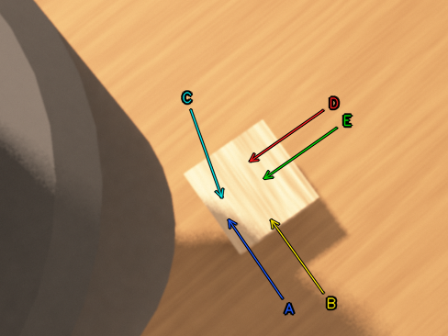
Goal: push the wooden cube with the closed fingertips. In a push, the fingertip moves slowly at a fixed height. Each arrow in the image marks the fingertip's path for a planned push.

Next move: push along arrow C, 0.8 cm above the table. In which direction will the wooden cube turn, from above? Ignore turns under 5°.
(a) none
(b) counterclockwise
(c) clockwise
b
